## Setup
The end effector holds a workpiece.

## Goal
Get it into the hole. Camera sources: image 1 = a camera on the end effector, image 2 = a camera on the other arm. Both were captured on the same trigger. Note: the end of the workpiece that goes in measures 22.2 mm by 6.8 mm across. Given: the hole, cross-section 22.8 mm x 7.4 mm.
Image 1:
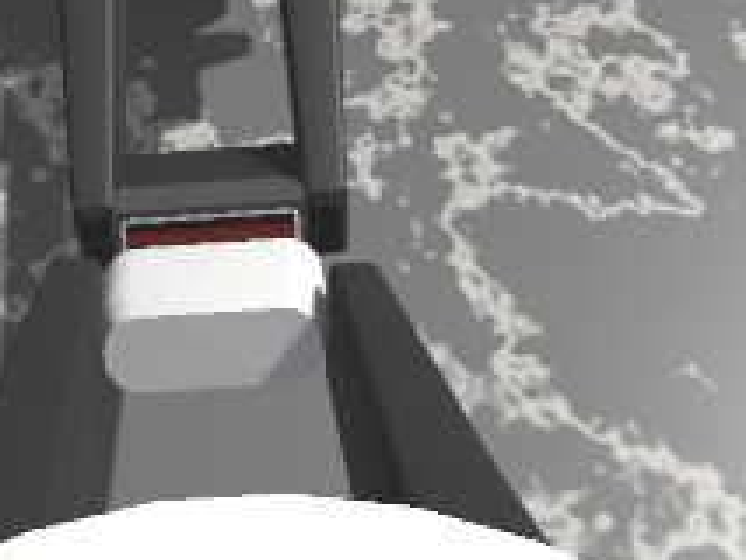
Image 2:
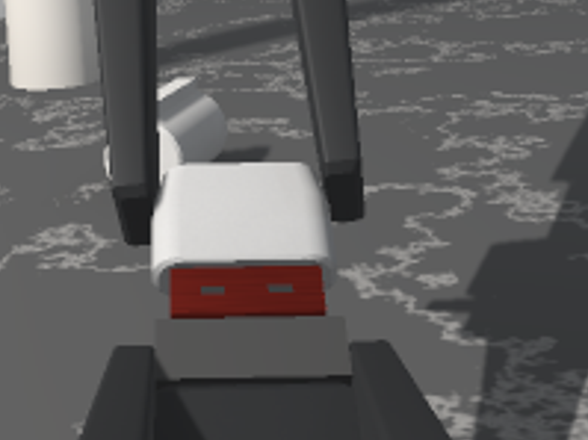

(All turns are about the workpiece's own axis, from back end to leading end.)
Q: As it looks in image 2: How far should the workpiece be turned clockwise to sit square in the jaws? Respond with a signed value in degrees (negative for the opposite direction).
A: -6
